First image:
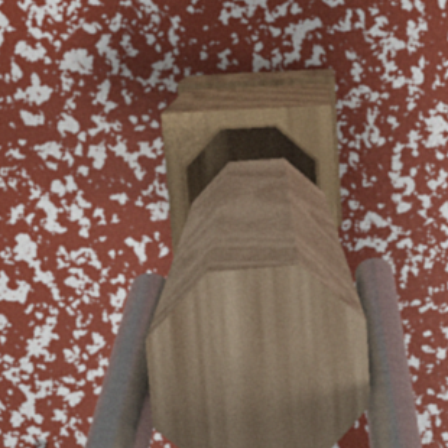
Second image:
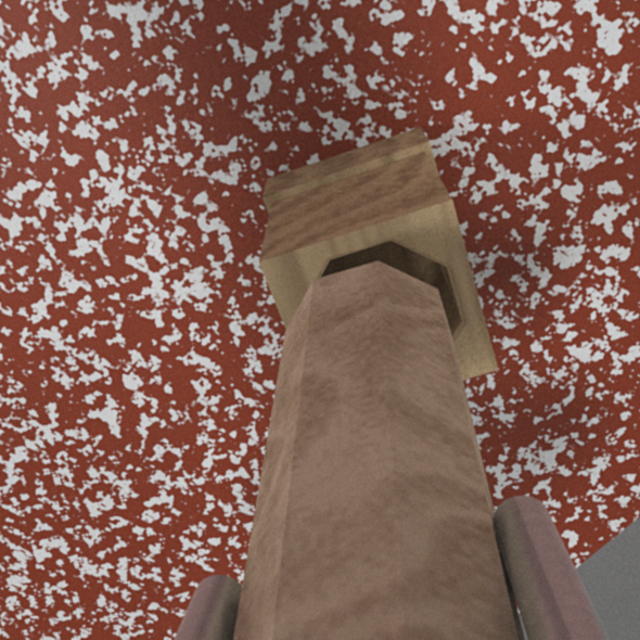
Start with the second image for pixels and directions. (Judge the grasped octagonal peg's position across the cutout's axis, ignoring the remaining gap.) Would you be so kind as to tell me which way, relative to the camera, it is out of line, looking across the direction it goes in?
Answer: Toward the camera
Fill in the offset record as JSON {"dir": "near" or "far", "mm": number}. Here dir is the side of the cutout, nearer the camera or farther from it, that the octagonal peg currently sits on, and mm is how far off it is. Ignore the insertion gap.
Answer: {"dir": "near", "mm": 3.9}
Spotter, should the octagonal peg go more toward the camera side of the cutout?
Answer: No
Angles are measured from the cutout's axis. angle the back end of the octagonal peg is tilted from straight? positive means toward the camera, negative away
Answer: -3°
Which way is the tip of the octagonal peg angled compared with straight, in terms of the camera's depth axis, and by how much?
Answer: Toward the camera, 3°
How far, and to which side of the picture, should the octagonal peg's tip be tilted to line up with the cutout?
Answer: 3° to the left
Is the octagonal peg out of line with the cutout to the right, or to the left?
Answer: left
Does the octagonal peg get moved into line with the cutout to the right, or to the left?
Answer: right
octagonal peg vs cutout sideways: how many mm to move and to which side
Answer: 3.4 mm, right
